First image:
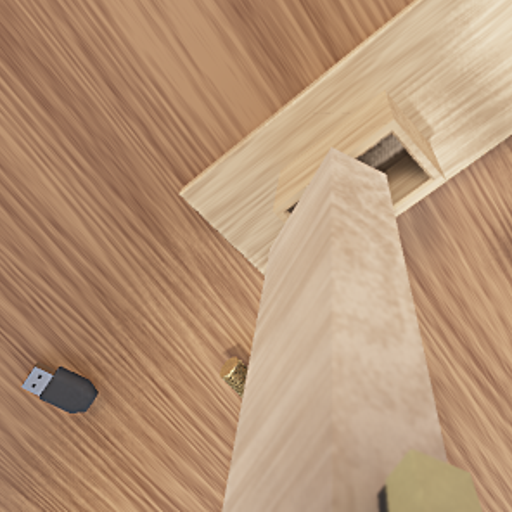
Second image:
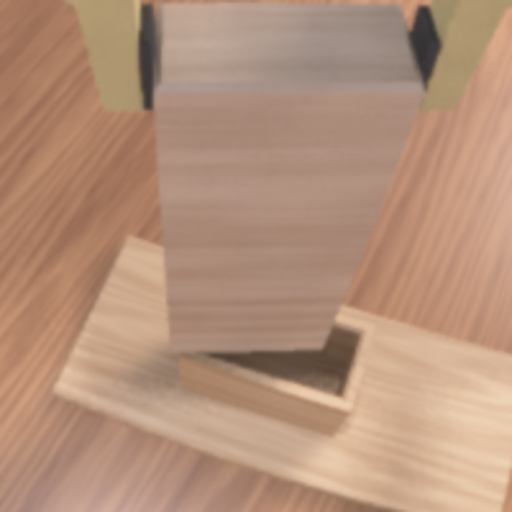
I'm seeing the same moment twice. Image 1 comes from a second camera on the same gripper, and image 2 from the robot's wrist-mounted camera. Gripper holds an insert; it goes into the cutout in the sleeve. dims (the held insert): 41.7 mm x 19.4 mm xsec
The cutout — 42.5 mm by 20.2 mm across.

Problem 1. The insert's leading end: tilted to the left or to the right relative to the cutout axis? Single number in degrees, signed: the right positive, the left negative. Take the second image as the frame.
0

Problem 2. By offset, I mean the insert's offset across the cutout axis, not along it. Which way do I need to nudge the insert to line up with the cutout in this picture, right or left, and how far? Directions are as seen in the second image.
Right, 11 mm

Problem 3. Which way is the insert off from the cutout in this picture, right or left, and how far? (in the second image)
Left, 11 mm

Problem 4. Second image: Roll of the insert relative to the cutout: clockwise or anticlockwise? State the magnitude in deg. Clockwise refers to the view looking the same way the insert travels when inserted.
21° anticlockwise

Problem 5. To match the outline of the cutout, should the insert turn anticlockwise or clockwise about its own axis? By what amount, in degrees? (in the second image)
21° clockwise

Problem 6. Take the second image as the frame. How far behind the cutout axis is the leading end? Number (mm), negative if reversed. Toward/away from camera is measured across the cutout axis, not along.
4

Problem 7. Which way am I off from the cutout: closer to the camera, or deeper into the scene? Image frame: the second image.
Deeper into the scene.
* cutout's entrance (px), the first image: (358, 196)
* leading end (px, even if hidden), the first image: (326, 211)
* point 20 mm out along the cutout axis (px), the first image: (362, 231)
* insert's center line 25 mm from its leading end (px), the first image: (325, 258)
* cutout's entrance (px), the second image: (279, 341)
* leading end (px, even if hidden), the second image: (245, 320)
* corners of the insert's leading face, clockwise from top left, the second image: (175, 294), (312, 291), (317, 346), (174, 349)
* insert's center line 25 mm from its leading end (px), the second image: (251, 282)
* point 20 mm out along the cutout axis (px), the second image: (288, 313)
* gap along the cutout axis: 0 mm
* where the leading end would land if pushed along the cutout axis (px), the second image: (245, 321)
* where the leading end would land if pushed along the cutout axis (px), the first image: (326, 210)

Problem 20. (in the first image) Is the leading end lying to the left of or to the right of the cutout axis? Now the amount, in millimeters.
10 mm left

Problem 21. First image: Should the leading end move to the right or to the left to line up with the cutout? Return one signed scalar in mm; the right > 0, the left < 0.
10
